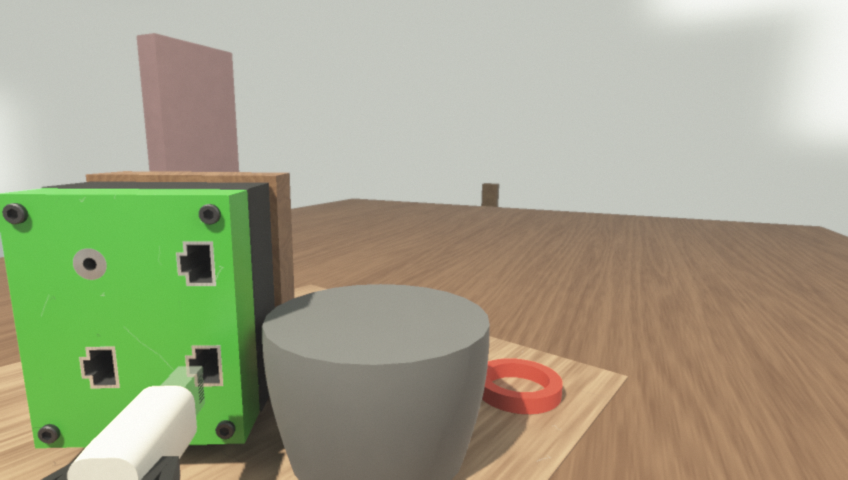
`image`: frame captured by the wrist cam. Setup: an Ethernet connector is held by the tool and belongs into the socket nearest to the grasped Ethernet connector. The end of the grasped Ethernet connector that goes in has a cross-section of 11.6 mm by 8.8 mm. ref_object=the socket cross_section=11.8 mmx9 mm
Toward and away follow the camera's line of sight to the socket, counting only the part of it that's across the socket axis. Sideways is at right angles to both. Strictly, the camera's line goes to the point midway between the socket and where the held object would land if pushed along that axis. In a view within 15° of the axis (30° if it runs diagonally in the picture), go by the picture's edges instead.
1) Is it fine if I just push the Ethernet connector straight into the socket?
Yes. It's lined up and straight, so push it straight in.
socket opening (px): (207,365)
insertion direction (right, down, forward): [-0.06, -0.19, 0.98]
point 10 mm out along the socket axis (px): (194,381)
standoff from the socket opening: 11.9 mm
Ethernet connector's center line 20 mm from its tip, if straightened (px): (159,424)
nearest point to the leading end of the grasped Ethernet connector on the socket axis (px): (192,384)
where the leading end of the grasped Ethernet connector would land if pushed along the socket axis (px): (207,366)
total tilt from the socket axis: 0°
